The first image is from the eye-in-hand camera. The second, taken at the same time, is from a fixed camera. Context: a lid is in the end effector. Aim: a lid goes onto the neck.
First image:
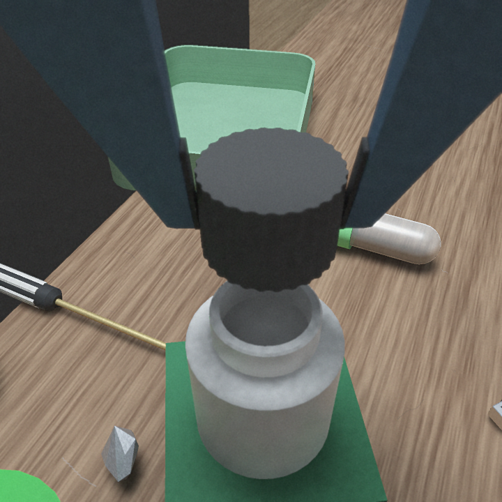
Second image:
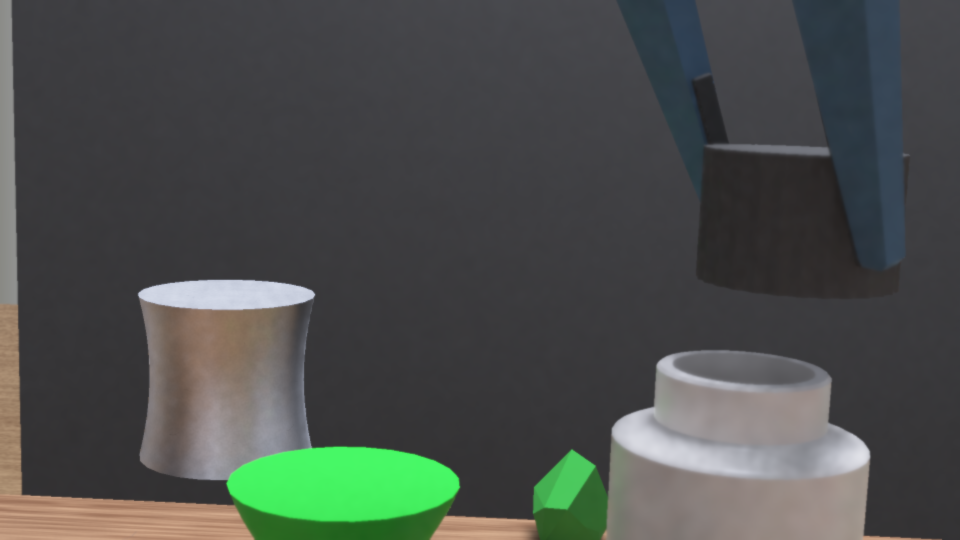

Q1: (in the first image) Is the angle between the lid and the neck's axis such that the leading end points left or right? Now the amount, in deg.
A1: 0°
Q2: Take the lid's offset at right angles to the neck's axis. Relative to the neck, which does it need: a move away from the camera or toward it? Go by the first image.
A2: toward
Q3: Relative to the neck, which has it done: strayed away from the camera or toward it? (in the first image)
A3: away
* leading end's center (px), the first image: (268, 242)
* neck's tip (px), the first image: (265, 308)
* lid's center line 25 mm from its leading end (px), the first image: (270, 173)
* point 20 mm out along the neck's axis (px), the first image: (266, 262)
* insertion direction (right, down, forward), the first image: [0.00, 0.73, 0.69]
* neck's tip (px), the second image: (743, 368)
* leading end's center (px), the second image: (795, 281)
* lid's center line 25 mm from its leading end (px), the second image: (804, 161)
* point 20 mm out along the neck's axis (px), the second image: (749, 273)
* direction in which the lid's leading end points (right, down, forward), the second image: [-0.04, 0.99, 0.15]
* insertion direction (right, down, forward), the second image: [-0.04, 0.99, 0.15]
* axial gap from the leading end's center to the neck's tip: 18 mm
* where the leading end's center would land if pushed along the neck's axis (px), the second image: (788, 366)
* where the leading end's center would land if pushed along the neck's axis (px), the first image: (267, 282)
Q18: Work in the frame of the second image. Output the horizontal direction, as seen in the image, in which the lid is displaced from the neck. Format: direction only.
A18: right
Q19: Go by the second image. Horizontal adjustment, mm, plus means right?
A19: -9 mm
